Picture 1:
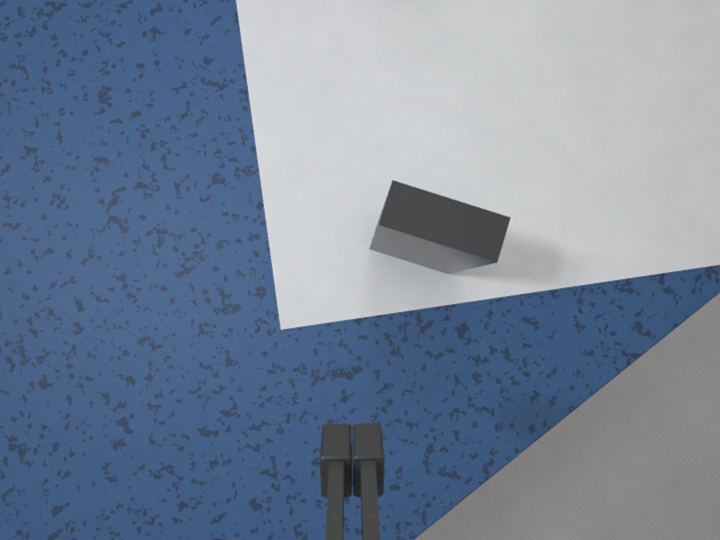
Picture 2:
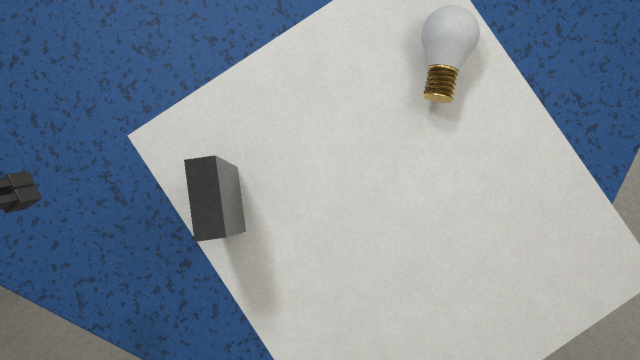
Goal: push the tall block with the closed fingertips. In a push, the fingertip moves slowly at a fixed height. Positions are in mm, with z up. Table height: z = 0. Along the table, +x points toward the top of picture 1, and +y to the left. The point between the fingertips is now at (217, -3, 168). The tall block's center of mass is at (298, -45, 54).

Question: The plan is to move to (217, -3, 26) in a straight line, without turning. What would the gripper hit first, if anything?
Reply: Nothing
